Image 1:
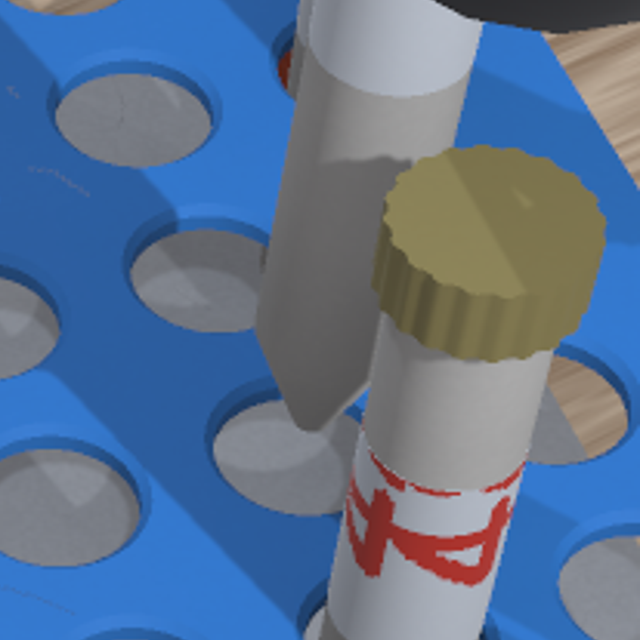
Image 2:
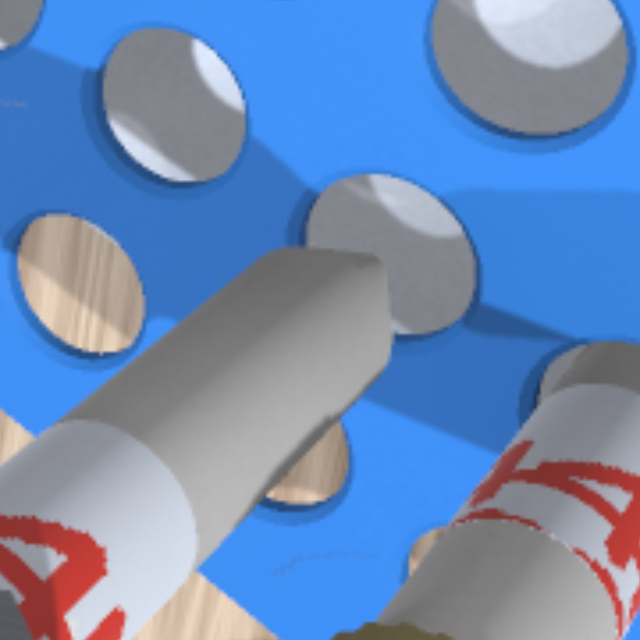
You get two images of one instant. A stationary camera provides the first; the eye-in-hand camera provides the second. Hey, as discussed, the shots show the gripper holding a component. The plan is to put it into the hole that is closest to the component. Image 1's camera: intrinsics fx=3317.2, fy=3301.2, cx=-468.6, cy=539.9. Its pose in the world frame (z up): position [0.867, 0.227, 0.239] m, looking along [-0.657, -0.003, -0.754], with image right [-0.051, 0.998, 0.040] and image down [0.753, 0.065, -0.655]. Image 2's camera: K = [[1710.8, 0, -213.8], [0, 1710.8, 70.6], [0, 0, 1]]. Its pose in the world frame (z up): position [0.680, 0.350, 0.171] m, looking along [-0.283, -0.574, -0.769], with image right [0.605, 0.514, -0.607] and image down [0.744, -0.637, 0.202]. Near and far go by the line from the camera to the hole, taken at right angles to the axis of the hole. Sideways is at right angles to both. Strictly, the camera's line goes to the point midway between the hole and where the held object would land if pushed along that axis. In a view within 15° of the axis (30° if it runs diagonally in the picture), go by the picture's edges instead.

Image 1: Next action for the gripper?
It's lined up and straight, so slide it straight in.

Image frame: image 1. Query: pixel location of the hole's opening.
(301, 443)

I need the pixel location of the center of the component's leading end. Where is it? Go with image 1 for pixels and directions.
(310, 419)

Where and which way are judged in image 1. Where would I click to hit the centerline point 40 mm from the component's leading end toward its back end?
(390, 45)

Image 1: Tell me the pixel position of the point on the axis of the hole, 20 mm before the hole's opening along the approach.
(332, 272)

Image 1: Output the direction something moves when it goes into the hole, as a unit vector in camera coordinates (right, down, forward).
[0.06, 0.64, 0.77]

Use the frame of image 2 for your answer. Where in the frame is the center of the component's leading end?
(367, 271)

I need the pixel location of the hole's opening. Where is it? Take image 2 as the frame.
(380, 262)

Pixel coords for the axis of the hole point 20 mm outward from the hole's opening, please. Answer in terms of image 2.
(267, 367)

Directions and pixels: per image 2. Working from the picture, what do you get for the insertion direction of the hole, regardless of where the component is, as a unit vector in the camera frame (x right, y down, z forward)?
[0.64, -0.28, 0.72]

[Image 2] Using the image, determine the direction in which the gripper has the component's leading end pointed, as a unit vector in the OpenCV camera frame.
[0.63, -0.27, 0.73]

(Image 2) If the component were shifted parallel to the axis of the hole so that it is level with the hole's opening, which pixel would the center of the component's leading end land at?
(382, 258)

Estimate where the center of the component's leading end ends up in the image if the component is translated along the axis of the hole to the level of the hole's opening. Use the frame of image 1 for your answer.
(306, 442)
